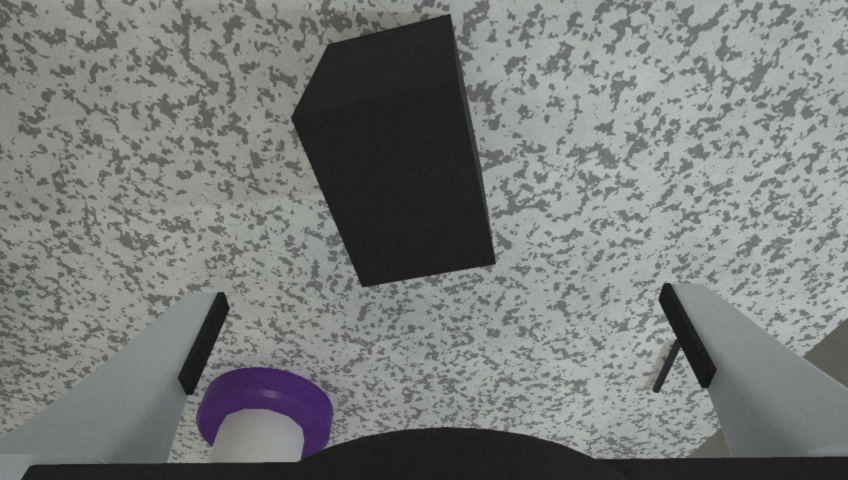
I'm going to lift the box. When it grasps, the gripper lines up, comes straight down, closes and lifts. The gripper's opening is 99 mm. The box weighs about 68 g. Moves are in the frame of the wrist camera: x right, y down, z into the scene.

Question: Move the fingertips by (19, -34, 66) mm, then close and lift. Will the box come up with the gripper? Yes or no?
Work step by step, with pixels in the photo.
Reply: Open fingertips: (348, 182) and (628, 175)
Their height above the table: 61 mm
Way in: a finger hits the box at (344, 206).
Answer: No

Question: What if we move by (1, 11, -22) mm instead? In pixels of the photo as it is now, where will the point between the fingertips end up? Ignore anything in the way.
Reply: (452, 368)

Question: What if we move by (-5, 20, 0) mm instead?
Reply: (418, 383)

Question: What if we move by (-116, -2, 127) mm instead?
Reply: (185, 262)

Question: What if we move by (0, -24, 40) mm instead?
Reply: (436, 201)
